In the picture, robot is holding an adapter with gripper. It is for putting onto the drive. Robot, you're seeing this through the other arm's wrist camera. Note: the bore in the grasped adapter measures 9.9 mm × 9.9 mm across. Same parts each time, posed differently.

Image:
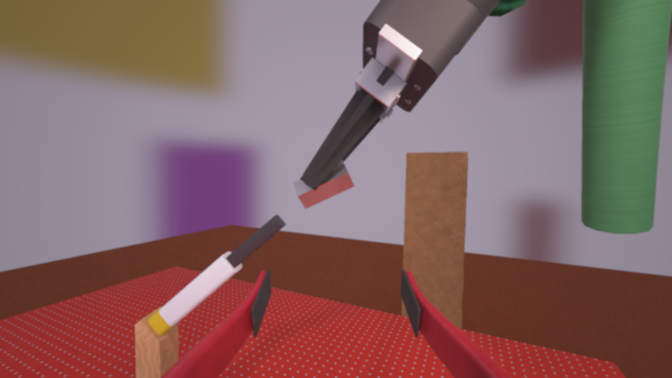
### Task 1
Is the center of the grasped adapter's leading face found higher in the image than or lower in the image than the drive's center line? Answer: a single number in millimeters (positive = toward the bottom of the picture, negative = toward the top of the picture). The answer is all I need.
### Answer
-3.5
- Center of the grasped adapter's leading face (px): (301,195)
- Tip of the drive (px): (280,220)

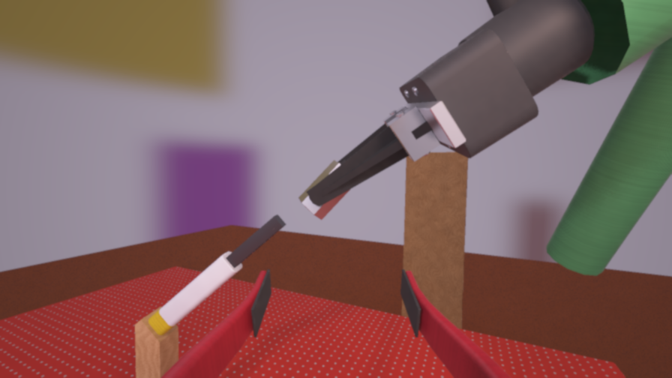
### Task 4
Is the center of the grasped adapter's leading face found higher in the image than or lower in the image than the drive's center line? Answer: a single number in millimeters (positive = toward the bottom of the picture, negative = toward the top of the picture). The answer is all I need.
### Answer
7.3
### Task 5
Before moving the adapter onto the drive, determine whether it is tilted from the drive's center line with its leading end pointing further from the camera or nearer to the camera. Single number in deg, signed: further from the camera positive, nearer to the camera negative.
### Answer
-6
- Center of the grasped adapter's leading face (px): (309,209)
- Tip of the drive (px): (280,220)

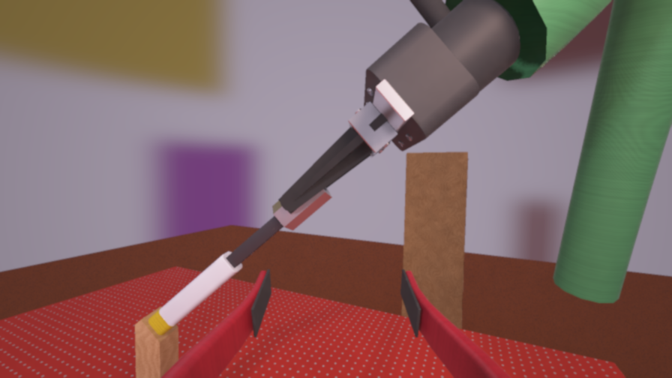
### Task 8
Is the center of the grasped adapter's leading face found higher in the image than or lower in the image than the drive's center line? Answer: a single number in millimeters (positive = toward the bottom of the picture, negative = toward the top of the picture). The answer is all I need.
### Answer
0.0
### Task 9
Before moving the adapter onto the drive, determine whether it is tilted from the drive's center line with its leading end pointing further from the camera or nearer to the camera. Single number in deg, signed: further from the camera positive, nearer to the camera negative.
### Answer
0
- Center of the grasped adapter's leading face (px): (282,218)
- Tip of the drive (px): (280,220)

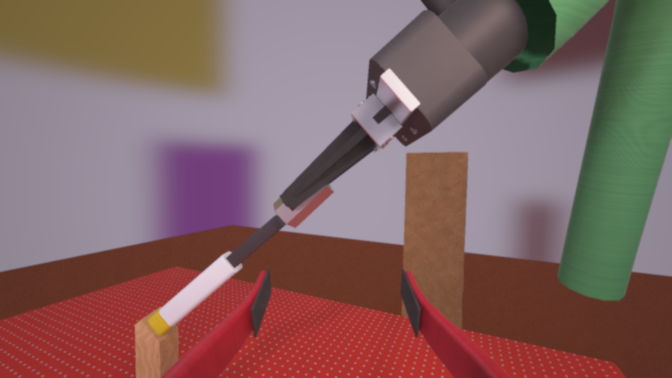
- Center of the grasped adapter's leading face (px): (284,216)
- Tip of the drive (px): (280,220)
